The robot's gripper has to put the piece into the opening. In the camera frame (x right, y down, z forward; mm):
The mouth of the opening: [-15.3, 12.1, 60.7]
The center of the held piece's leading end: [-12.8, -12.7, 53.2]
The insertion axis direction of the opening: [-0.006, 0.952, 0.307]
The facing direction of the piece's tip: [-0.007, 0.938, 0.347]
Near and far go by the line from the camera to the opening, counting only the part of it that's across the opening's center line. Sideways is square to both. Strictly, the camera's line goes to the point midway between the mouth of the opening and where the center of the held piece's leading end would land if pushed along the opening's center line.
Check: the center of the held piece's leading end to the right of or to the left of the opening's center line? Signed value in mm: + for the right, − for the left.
2.3

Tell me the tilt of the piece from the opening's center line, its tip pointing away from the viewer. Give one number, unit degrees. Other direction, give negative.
2

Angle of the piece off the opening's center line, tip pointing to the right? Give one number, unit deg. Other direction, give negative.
1
